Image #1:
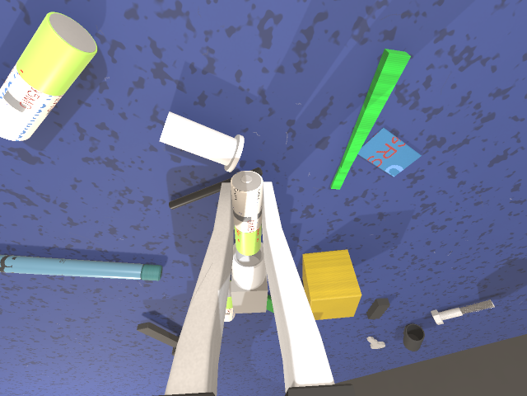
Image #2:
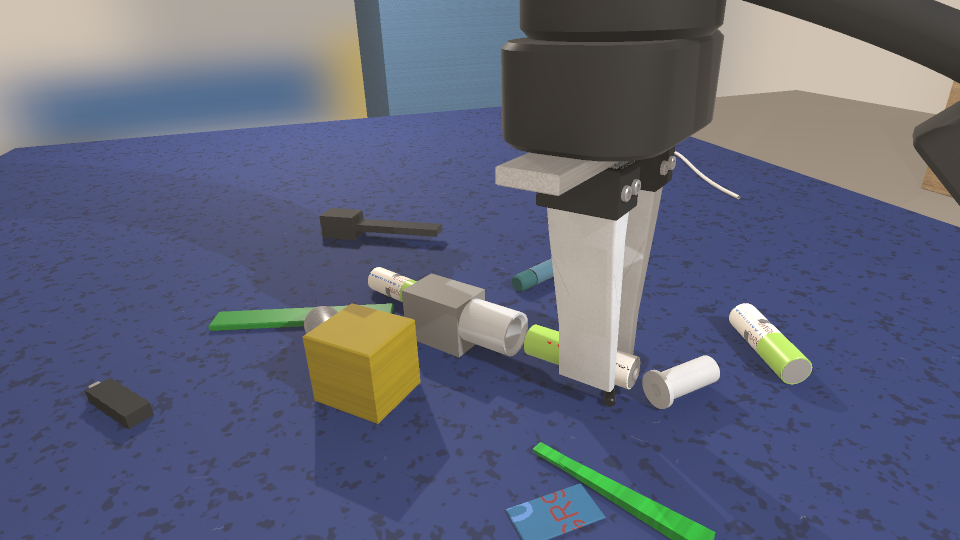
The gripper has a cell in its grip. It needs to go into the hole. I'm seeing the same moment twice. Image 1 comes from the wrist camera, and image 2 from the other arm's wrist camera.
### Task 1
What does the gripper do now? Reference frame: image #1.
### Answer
It's lined up and straight, so guide it straight in.
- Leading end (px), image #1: x=248, y=245
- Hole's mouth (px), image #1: x=248, y=252
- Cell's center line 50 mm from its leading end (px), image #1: x=246, y=180
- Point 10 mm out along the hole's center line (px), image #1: x=248, y=243
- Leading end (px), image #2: x=531, y=339
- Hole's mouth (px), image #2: x=516, y=334
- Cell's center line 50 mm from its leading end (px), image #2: x=634, y=373
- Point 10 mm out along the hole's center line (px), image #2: x=534, y=340
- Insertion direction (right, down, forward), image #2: [-0.81, -0.23, 0.54]
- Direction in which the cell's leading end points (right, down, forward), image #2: [-0.81, -0.22, 0.54]
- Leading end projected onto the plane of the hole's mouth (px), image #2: x=516, y=334
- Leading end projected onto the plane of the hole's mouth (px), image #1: x=248, y=253
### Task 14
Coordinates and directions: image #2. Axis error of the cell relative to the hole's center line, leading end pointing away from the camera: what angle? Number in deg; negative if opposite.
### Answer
0
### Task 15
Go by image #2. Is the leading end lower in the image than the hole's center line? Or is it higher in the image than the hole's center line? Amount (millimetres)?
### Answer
0 mm
